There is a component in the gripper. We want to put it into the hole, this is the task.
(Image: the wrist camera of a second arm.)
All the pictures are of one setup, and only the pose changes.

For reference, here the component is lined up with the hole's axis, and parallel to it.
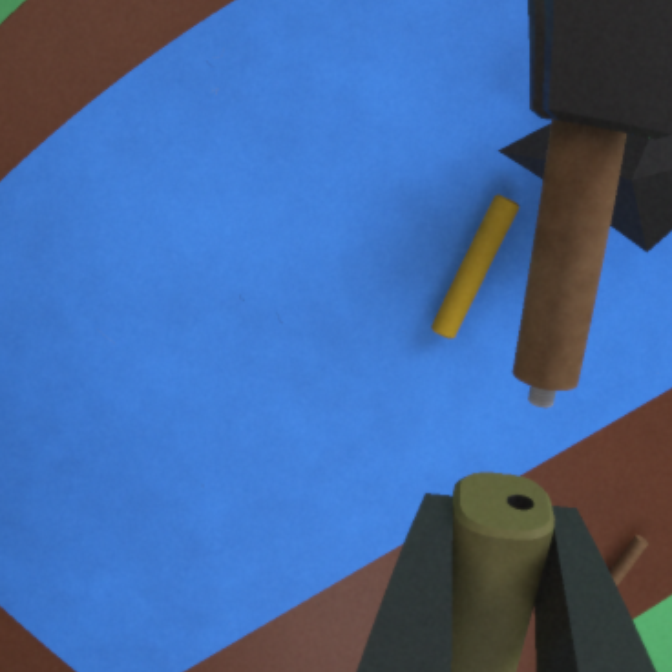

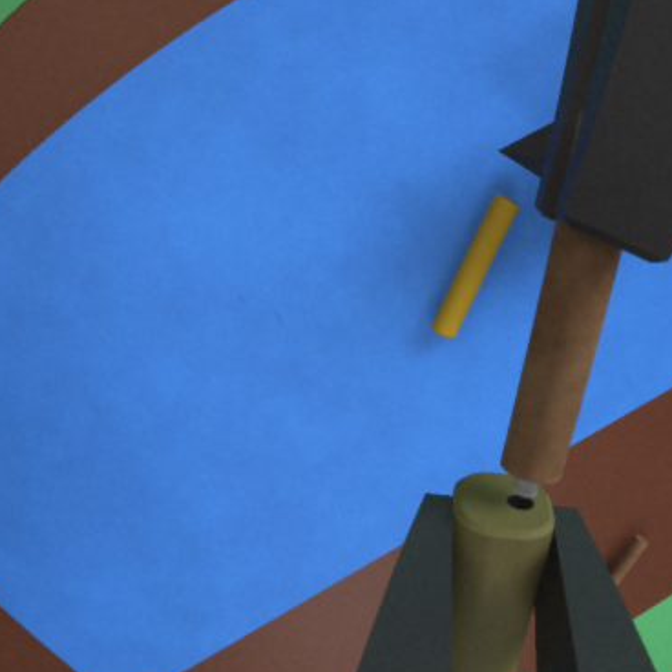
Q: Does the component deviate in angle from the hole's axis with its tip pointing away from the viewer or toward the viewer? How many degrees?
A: 5° toward
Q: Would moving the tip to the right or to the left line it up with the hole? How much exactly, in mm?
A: 0 mm
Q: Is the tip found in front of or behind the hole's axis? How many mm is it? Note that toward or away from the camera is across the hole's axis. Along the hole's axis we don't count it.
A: 1 mm in front

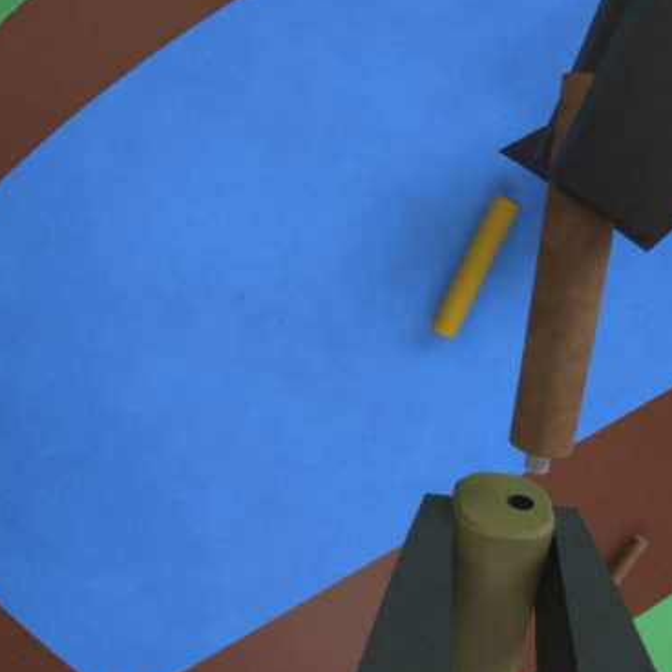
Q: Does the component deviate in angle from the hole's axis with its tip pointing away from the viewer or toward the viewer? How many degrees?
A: 4° toward
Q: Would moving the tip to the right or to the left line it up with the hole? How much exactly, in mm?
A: 2 mm left
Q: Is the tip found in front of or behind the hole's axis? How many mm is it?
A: 2 mm in front

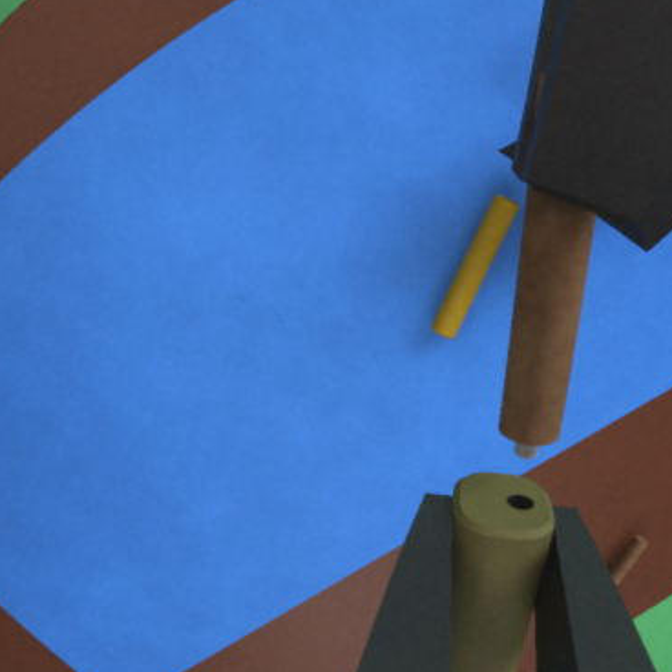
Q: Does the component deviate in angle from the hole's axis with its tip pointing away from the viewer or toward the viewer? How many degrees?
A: 1° away
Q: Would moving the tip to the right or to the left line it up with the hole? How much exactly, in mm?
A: 1 mm right
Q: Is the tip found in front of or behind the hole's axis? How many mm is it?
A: 4 mm behind

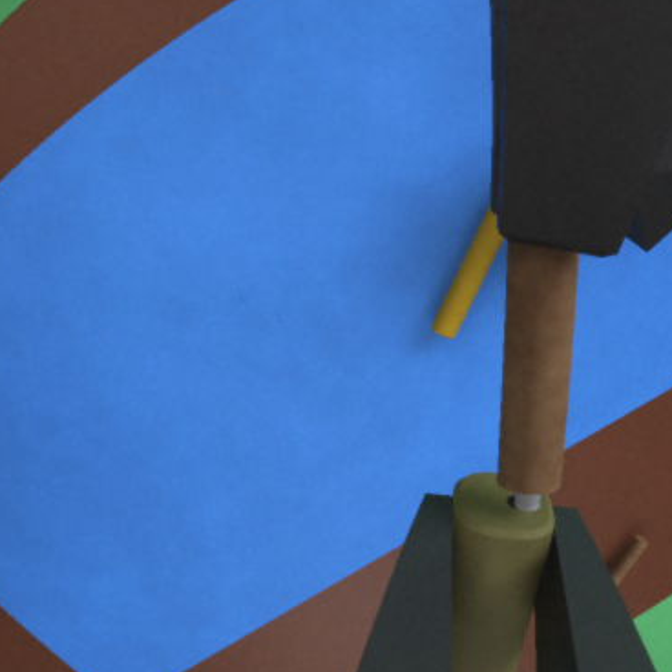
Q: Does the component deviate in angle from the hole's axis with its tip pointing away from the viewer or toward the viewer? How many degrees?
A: 6° toward
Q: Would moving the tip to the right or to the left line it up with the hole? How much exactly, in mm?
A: 1 mm left
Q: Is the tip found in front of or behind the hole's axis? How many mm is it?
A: 5 mm in front

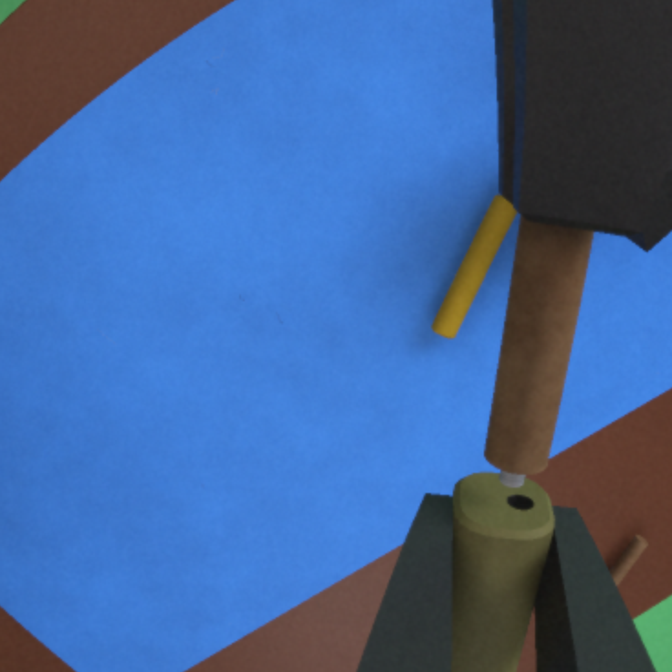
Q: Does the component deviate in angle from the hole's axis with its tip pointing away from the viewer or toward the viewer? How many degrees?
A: 0°
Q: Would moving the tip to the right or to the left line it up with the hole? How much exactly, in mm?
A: 2 mm right
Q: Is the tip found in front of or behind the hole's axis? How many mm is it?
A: 3 mm in front

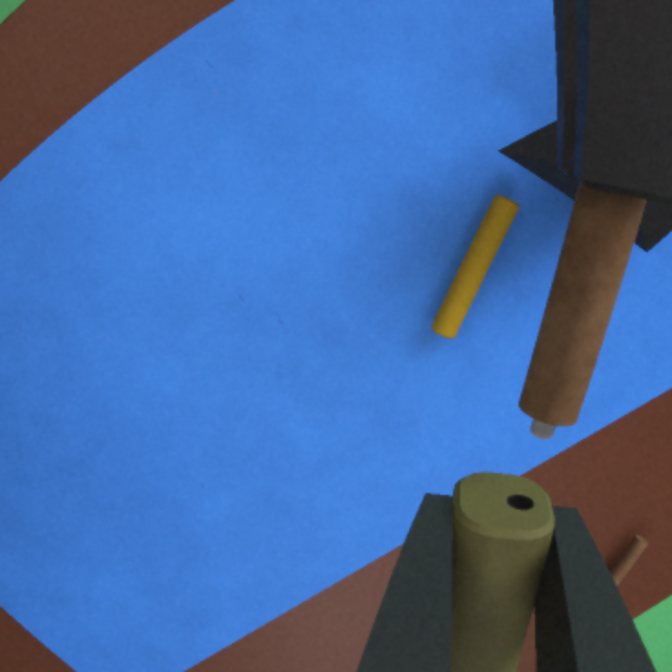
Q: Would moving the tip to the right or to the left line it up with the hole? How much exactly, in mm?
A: 1 mm left
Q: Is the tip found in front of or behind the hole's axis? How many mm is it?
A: 7 mm behind

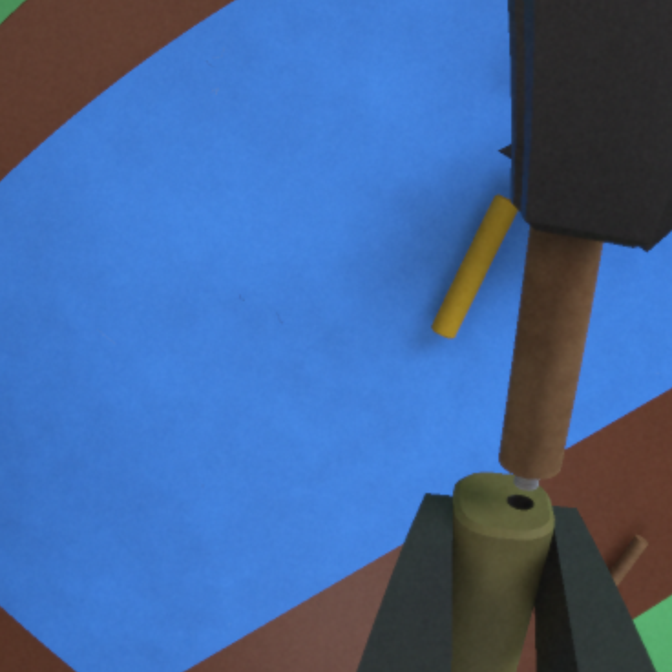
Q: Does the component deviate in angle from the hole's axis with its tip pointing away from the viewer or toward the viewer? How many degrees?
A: 3° away
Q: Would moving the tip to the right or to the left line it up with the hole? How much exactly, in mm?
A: 0 mm
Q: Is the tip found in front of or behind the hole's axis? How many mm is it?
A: 1 mm in front
